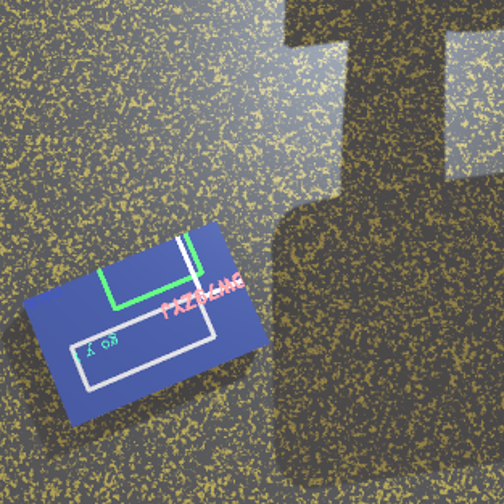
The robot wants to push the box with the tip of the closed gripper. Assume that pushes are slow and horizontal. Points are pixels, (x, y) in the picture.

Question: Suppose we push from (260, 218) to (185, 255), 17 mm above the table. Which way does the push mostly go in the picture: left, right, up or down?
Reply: left

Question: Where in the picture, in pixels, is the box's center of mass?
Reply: (145, 323)

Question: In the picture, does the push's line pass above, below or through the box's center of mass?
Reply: Above it

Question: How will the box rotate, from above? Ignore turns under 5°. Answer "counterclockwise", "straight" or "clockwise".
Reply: counterclockwise
